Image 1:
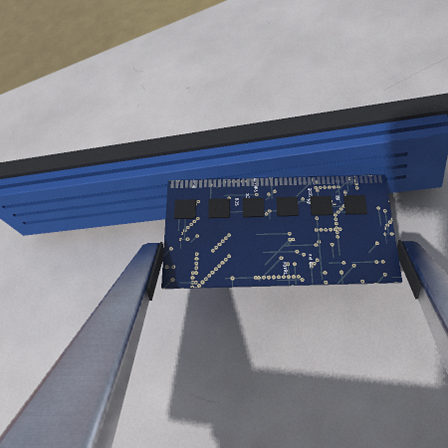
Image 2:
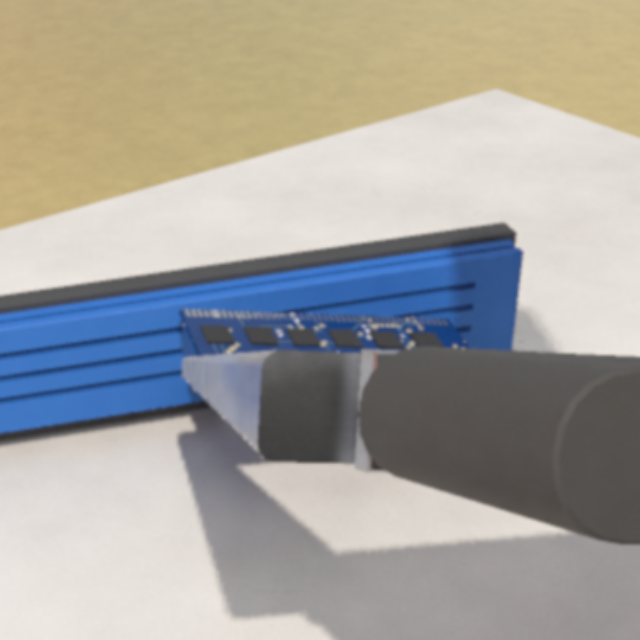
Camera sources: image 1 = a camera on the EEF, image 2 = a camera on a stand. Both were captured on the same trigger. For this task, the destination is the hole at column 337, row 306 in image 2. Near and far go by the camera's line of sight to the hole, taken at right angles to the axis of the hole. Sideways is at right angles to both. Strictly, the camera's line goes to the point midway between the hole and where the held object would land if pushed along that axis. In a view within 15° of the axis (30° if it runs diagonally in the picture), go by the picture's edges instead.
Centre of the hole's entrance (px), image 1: (294, 169)
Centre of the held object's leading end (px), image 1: (276, 178)
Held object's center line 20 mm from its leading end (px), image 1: (278, 221)
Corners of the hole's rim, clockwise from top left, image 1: (193, 180), (403, 152), (403, 156), (195, 183)
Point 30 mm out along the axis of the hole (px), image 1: (296, 230)
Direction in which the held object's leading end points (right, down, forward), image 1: [-0.02, -0.91, 0.42]
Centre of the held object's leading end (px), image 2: (317, 315)
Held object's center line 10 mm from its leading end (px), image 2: (328, 333)
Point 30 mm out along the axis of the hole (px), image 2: (372, 351)
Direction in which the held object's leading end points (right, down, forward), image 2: [-0.20, -0.60, 0.78]
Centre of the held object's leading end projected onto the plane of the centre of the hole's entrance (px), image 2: (314, 311)
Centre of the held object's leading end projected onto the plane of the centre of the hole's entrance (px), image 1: (276, 172)

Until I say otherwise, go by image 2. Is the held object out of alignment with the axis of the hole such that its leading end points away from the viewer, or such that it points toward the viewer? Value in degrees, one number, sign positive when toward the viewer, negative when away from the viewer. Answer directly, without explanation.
6

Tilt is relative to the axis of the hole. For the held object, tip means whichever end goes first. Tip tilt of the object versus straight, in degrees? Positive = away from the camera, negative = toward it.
-6°

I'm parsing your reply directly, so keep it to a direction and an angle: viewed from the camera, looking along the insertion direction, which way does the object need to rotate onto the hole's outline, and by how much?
counterclockwise 13°

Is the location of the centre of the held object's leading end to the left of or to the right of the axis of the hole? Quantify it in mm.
7 mm left

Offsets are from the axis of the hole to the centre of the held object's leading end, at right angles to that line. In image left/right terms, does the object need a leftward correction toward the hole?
No

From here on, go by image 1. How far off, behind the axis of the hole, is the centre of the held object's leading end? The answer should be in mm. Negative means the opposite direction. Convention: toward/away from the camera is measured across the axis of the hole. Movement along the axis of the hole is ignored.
2

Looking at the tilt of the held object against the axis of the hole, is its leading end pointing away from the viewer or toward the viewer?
Toward
